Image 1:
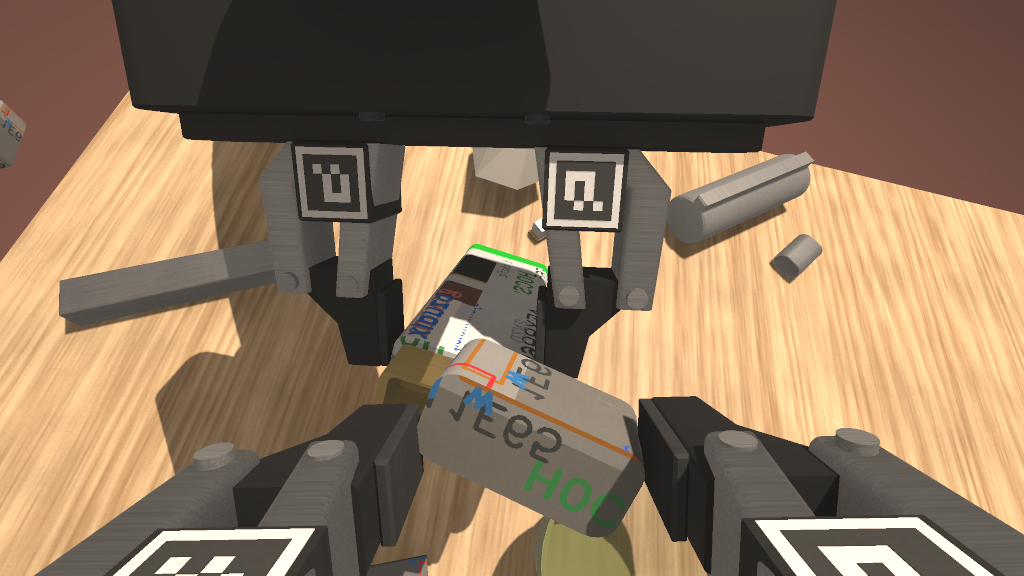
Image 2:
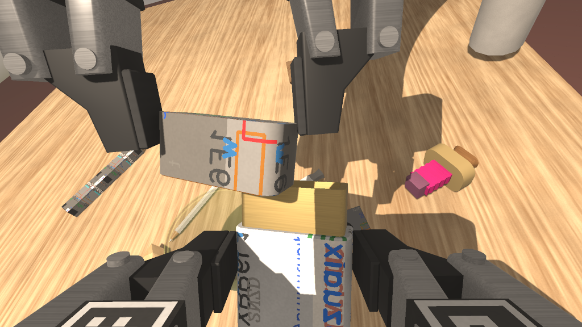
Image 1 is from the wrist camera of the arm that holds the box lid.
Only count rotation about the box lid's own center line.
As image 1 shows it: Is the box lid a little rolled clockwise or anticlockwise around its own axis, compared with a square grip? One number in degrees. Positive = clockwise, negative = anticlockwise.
23.9
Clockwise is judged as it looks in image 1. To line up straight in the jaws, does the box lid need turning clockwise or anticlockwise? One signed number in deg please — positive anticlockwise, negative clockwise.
23.9
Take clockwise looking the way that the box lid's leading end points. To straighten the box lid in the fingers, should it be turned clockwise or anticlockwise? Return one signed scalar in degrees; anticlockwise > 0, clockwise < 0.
23.9
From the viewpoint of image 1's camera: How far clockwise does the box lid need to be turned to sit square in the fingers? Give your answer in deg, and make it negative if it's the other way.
-23.9
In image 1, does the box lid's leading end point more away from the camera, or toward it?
away
